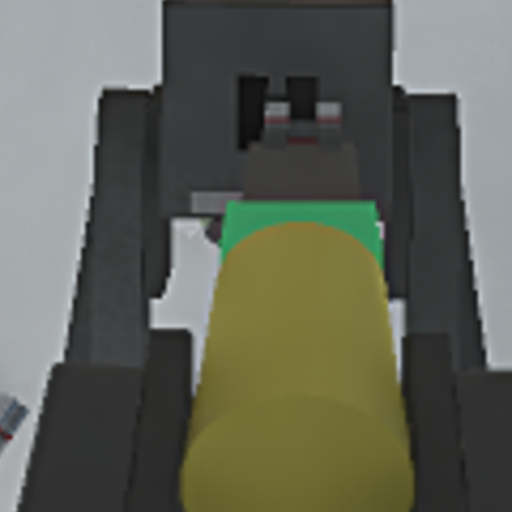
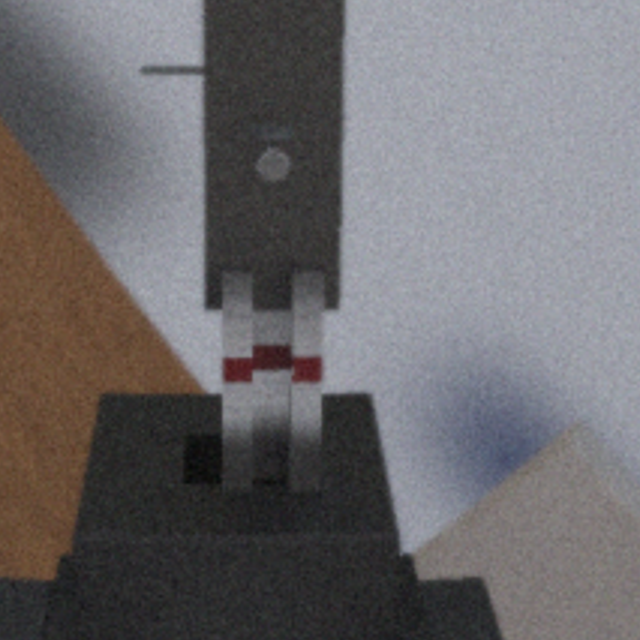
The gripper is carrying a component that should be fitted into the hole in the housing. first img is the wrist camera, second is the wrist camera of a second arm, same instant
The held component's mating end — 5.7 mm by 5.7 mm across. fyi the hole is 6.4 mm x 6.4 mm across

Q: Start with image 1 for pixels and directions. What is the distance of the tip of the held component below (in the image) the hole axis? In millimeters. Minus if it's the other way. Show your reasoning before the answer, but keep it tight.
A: Tip at [302, 134], hole at [276, 114]
Gap along the axis ≈ 0.1 mm
Pushed straight in, it lands at [302, 134]
Its miss has a component of 20.0 px toward the bottom of the picture
Scale that way ≈ 11.89 px/mm
Offset = 20.0 / 11.89 = 1.7 mm
Answer: 1.7
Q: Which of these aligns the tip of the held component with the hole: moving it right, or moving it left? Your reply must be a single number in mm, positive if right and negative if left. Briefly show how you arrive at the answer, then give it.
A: Tip at [302, 134], hole at [276, 114]
Gap along the axis ≈ 0.1 mm
Pushed straight in, it lands at [302, 134]
Its miss has a component of 25.6 px right
Scale that way ≈ 12.59 px/mm
Offset = 25.6 / 12.59 = 2.0 mm
Answer: -2.0
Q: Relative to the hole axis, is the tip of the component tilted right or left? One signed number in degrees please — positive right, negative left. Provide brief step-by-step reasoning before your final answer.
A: Tip at [302, 134]
50 mm back along its center line: [300, 295]
If it were straight, that would be at [300, 296]
The difference has a component of 0.0 px left
At about 18.09 px/mm, that's 0.0 / 18.09 = 0.0 mm
Its tail end leans asin(0.0 / 50) = 0° that way
Answer: 0
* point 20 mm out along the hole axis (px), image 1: [272, 163]
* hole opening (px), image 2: [236, 458]
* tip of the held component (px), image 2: [270, 470]
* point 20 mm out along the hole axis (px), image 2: [236, 163]
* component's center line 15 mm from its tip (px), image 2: [272, 250]
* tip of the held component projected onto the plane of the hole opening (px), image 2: [270, 471]
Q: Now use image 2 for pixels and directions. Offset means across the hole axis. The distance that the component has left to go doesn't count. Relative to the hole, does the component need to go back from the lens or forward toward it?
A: Back from the lens, 1.6 mm.
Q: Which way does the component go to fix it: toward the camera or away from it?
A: Away from the camera, 1.6 mm.
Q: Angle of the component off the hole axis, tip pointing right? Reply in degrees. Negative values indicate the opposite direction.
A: 0
